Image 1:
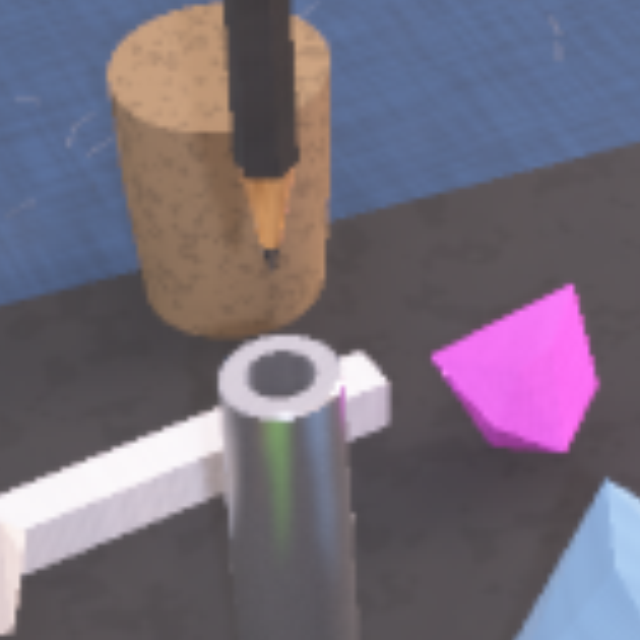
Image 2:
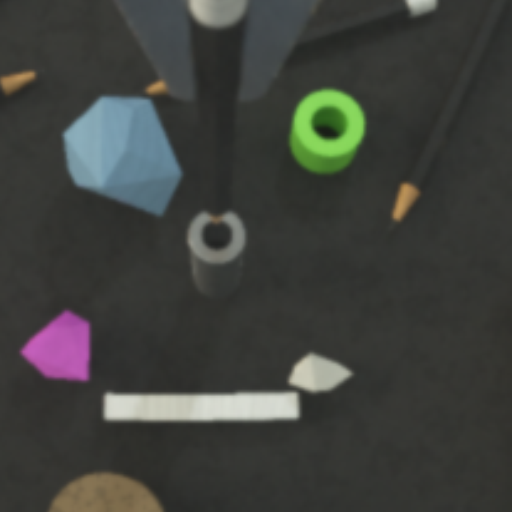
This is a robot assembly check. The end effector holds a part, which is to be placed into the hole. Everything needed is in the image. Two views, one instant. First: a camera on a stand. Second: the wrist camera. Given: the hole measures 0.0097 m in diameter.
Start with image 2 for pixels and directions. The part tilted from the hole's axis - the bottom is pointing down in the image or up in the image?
Down
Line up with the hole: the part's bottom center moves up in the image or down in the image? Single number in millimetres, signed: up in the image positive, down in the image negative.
0.9
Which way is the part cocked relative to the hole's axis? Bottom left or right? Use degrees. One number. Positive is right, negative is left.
0
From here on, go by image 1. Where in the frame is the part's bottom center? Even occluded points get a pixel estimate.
(272, 269)
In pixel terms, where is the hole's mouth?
(280, 374)
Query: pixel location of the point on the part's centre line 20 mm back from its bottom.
(265, 149)
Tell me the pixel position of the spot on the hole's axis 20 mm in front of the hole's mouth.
(273, 255)
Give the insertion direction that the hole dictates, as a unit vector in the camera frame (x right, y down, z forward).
[0.03, 0.89, 0.46]
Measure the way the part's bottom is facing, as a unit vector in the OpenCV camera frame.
[0.01, 0.88, 0.48]
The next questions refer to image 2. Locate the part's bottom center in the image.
(216, 222)
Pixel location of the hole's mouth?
(217, 234)
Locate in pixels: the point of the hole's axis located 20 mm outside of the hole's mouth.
(216, 216)
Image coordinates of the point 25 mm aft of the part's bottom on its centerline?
(216, 194)
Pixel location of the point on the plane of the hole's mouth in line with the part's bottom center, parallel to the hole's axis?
(216, 237)
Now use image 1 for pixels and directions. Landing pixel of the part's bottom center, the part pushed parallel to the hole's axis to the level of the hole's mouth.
(278, 370)
